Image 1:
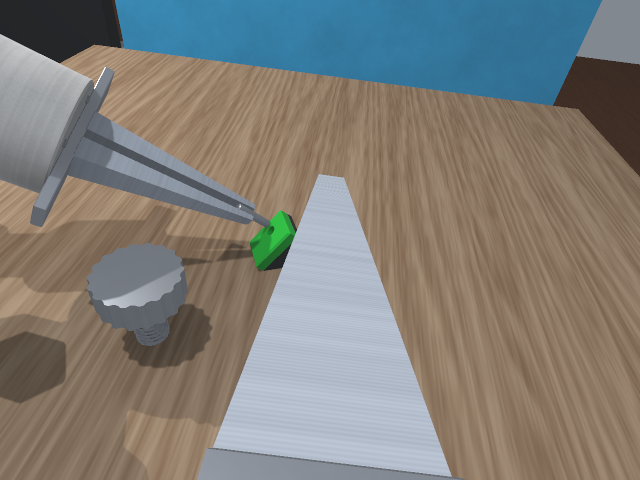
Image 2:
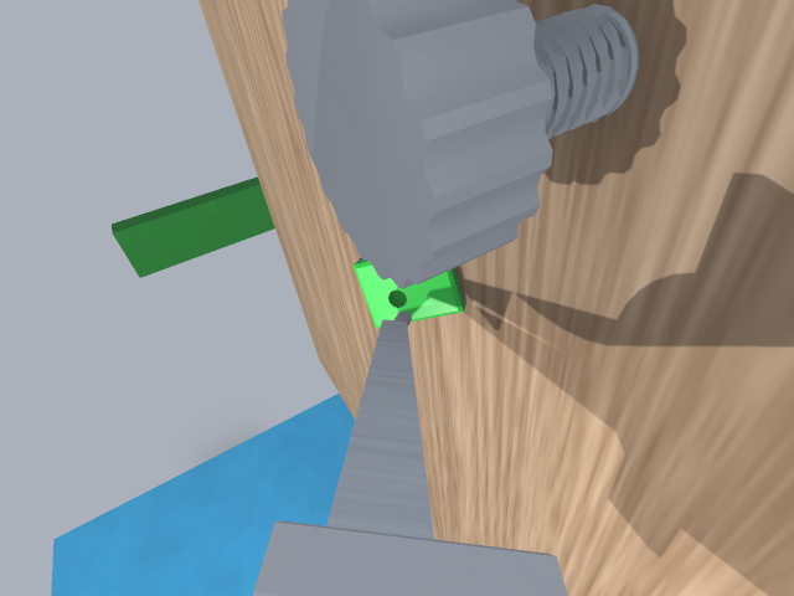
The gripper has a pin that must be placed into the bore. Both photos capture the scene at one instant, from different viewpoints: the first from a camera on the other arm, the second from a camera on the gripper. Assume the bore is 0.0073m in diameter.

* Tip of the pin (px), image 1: (267, 224)
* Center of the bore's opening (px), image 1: (270, 230)
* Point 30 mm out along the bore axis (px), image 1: (238, 212)
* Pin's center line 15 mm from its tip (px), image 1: (252, 215)
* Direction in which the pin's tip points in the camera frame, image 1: [0.65, 0.39, 0.65]
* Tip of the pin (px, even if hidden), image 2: (404, 317)
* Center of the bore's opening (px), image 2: (397, 298)
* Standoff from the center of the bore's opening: 0.2 mm
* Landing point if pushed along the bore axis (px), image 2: (404, 317)
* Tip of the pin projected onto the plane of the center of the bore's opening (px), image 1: (268, 224)
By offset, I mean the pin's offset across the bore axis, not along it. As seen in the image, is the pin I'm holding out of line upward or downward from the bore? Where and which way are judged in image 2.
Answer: downward
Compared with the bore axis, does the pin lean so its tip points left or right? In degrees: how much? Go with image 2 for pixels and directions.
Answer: Unclear from this view: somewhere between 10° left and 22° right. A closer look or another angle would help.
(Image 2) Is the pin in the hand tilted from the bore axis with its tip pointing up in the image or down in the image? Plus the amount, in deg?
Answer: Hard to tell from this view: probably between 22° up and 12° down. I'd look again from closer, or from another side.
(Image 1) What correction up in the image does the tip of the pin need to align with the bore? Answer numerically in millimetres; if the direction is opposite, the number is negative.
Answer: -3.0
